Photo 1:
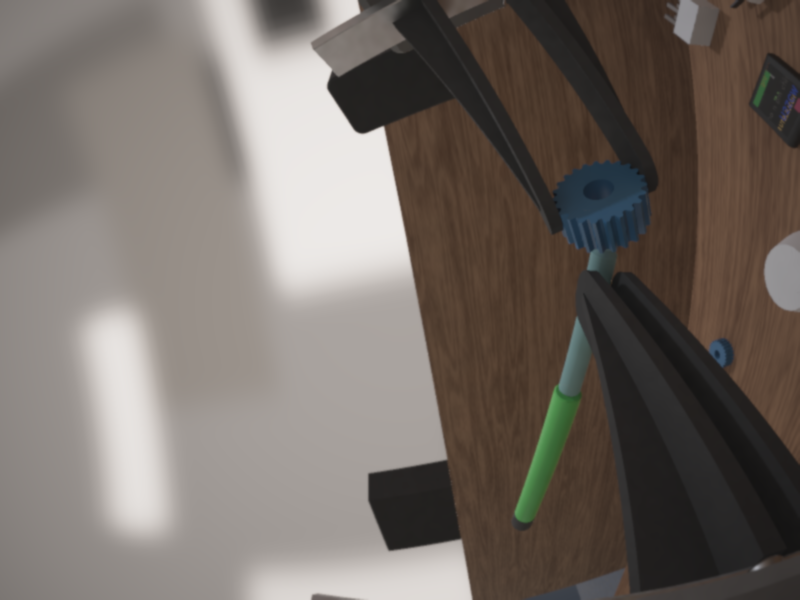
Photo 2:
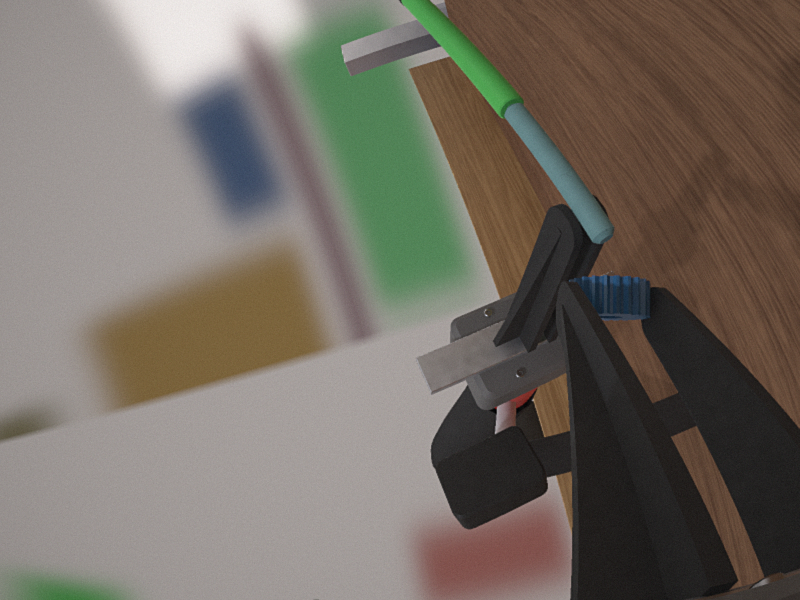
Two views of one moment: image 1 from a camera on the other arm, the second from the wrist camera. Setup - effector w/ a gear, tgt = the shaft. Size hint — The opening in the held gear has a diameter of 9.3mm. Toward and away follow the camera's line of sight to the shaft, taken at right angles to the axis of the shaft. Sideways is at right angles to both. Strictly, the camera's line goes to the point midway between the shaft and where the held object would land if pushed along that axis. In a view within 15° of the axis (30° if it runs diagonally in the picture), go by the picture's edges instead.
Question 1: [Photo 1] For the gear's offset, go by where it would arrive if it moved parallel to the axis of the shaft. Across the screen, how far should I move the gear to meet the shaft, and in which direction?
2 mm to the right
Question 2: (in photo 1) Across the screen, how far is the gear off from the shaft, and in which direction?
2 mm to the left
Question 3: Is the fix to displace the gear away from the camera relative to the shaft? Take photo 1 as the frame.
Yes
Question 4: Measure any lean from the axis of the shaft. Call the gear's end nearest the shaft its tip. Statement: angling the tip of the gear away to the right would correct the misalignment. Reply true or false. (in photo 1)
false
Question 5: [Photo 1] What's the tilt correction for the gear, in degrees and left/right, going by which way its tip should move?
18° left
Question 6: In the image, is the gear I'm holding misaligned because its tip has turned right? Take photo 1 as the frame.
Yes
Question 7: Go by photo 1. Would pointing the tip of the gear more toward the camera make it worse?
No
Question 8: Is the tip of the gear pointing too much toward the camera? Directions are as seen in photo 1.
No
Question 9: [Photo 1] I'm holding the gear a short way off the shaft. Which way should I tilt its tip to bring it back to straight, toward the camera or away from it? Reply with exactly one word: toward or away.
toward
